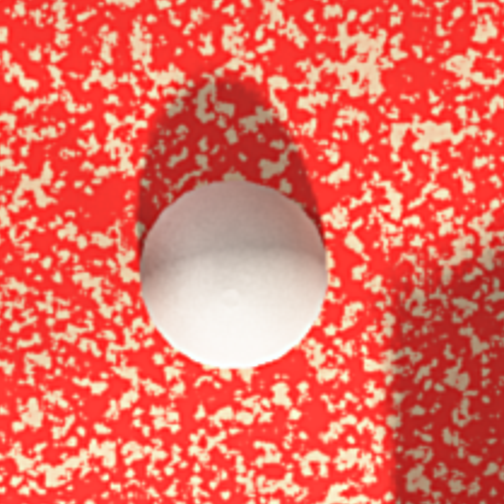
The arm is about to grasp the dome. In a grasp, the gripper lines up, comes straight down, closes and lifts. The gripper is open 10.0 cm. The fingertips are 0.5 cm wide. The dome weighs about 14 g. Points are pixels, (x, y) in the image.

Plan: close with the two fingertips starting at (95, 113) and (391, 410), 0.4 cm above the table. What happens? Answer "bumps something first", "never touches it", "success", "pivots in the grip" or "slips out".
success
